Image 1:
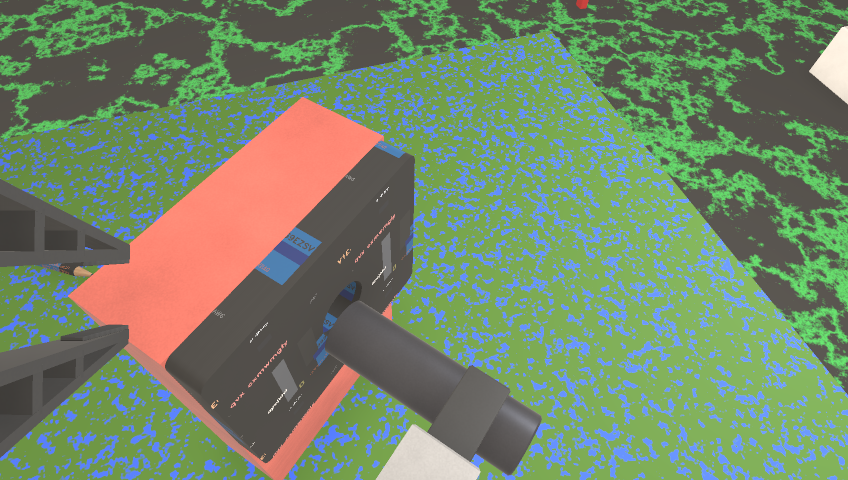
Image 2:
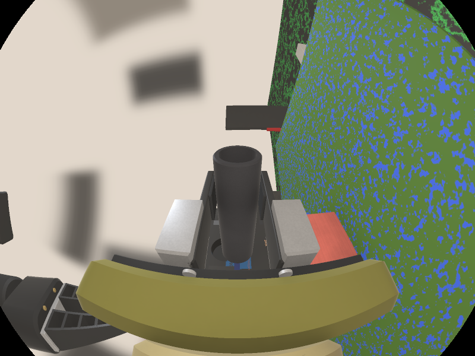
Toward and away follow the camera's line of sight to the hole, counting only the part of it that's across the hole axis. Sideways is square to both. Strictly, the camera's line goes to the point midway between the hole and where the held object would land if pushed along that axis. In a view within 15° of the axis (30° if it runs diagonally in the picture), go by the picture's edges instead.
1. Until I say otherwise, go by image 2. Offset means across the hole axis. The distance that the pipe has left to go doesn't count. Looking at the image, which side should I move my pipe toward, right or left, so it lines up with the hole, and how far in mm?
Left, 10.7 mm

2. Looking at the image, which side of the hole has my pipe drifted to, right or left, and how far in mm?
Right, 10.7 mm

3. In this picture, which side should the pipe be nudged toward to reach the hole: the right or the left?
It should be nudged toward the left.

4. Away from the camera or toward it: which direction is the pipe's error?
Toward the camera.

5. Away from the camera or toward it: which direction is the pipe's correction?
Away from the camera.
